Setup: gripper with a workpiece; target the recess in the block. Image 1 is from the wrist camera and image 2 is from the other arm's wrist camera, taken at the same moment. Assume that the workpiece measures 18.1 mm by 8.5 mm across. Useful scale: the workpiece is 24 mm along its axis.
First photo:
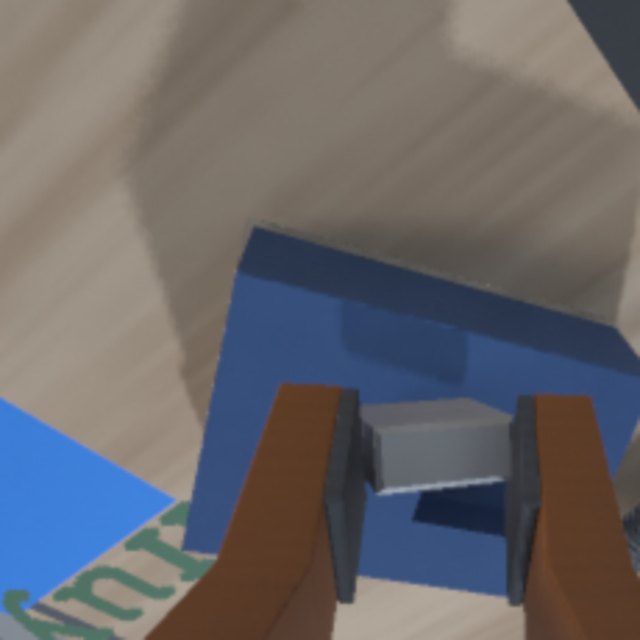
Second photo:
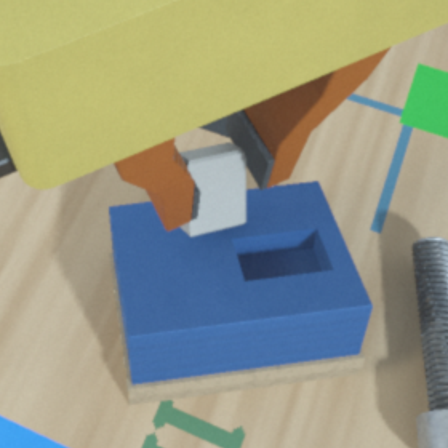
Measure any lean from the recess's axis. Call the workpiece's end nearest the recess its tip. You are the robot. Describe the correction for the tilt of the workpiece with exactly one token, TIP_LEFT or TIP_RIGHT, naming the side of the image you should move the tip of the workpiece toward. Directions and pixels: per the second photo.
TIP_LEFT
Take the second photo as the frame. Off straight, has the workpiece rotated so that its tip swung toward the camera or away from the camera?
Toward the camera
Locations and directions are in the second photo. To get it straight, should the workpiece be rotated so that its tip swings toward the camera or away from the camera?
Away from the camera
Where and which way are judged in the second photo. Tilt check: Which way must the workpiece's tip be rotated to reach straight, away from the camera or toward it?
The tip must be rotated 20.8° away from the camera.
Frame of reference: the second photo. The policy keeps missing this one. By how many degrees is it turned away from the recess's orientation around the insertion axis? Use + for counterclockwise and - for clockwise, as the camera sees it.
16.2°
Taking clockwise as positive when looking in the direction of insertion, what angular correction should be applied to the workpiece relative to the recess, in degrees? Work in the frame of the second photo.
16.2°
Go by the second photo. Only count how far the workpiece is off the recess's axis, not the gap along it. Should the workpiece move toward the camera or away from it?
toward
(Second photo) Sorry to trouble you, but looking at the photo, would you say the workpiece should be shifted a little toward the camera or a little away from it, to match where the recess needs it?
toward
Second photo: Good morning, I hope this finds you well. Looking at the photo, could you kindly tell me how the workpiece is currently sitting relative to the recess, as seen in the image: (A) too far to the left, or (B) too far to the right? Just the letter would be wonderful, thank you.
A
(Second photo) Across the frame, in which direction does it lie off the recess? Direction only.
left
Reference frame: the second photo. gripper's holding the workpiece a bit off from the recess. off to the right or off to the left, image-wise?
to the left
